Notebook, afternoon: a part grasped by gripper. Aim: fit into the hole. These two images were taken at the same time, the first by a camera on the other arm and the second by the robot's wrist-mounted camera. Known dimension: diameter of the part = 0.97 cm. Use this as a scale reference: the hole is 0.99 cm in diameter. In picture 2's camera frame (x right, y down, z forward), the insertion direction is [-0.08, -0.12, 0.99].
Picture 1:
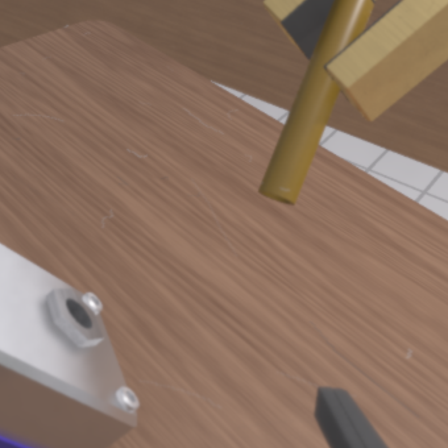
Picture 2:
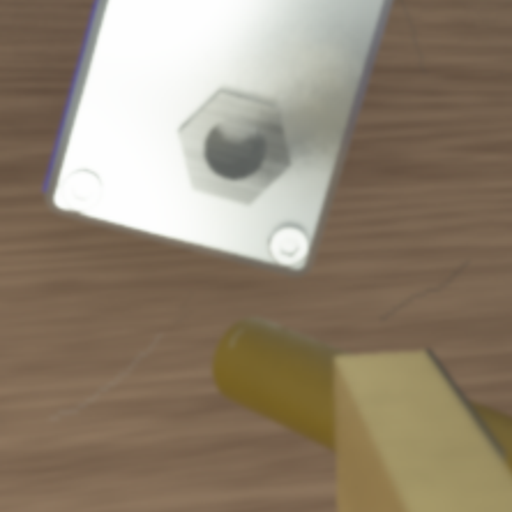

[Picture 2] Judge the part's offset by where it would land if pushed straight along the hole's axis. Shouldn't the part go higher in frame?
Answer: Yes
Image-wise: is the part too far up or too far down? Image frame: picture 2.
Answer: Too far down
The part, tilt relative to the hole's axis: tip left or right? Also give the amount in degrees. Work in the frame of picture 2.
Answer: Left, 32 degrees
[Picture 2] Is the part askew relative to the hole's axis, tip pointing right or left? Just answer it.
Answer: Left
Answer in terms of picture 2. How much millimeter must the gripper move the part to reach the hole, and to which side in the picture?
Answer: 3.0 mm to the right
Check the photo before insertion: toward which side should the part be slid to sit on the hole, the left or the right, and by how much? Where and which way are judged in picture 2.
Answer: The right, 3.0 mm
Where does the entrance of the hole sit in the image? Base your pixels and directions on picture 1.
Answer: [79, 313]
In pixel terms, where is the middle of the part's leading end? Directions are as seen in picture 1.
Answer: [276, 197]
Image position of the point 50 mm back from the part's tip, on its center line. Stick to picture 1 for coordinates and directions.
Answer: [348, 15]
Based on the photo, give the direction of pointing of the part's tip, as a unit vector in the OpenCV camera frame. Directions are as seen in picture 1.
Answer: [-0.38, 0.92, -0.04]
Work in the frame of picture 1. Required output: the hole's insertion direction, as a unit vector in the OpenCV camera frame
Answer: [-0.71, 0.64, 0.30]
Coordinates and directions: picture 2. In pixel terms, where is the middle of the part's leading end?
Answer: [247, 359]
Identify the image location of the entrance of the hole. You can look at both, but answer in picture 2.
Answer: [234, 149]
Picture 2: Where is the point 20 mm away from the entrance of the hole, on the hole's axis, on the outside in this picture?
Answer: [245, 172]
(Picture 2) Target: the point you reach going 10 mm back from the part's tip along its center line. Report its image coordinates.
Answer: [304, 384]
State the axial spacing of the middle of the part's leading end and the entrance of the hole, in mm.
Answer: 56.4 mm
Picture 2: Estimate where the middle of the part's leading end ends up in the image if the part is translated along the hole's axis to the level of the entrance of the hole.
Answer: [215, 240]
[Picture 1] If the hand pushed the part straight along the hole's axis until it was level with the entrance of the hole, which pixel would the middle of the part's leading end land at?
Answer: [113, 331]
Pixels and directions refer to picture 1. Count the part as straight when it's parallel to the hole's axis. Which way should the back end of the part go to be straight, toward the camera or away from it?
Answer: Toward the camera, by 16°.
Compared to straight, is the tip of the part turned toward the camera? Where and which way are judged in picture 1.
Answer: Yes
